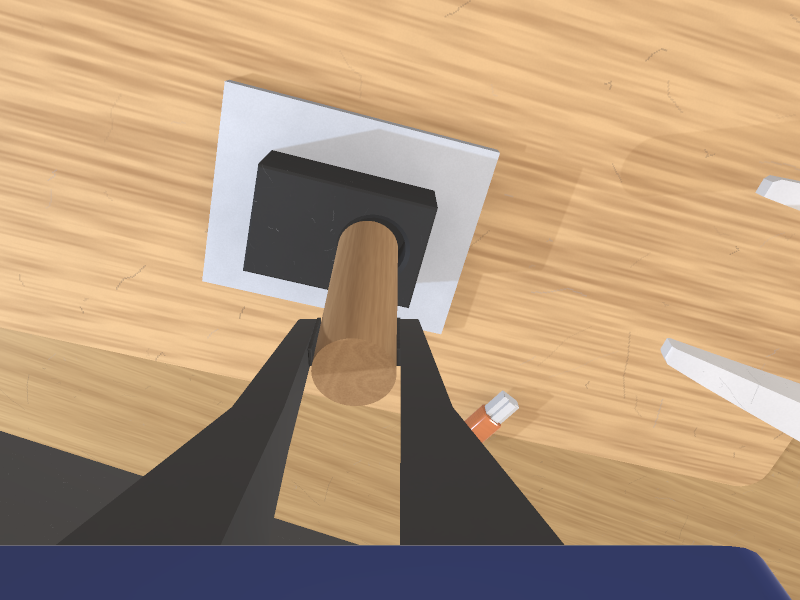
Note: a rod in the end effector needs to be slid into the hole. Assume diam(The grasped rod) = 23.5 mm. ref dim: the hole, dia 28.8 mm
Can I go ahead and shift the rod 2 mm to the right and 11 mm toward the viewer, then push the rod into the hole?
No. That move goes the wrong way. Tilt the rod's tail end 5° toward the viewer, pivoting on its leading end. Shift the rod 2 mm to the right and 11 mm away from the viewer. Then guide it straight in.
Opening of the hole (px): (373, 250)
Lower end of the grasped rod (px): (368, 248)
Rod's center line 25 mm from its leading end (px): (364, 279)
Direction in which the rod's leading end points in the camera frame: [0.00, -0.51, 0.86]
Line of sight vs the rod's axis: 26°
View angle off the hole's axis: 21°
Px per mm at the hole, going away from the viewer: 2.1
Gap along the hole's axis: 27 mm
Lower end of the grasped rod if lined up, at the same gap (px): (370, 274)
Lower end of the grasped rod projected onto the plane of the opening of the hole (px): (371, 226)
